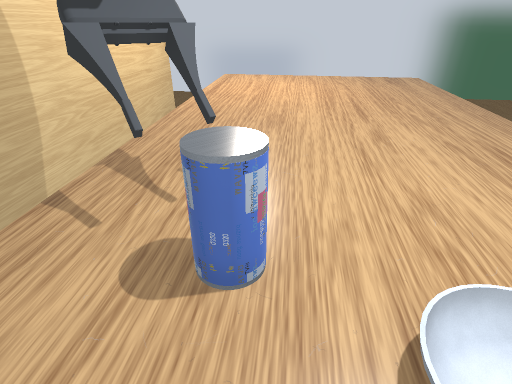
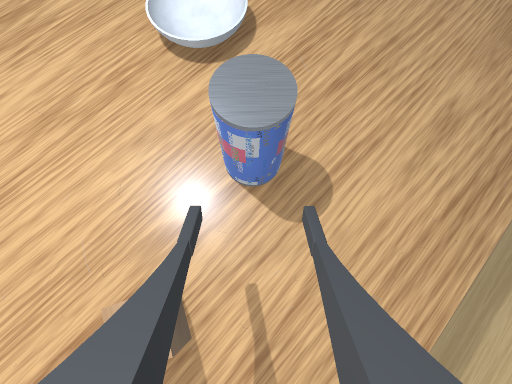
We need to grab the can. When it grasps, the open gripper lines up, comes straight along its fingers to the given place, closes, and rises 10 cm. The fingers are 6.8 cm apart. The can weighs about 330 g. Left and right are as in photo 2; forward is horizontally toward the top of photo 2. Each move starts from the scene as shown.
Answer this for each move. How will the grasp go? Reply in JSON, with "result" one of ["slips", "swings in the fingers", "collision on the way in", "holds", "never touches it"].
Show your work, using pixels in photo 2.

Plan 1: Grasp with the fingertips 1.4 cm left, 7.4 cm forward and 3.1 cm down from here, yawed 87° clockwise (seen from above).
Open fingertips: (235, 106) and (237, 175)
Their height above the table: 7.7 cm
Way in: a finger hits the can at (219, 93).
Answer: {"result": "collision on the way in"}

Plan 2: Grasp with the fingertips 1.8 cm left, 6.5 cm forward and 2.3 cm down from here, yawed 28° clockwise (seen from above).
Open fingertips: (196, 127) and (266, 162)
Their height above the table: 8.6 cm
Way in: clear.
The fingers overlap it by 0.5 cm from their tips.
They meet a corner or a slope.
That's too steep for friction to hold.
Answer: {"result": "slips"}
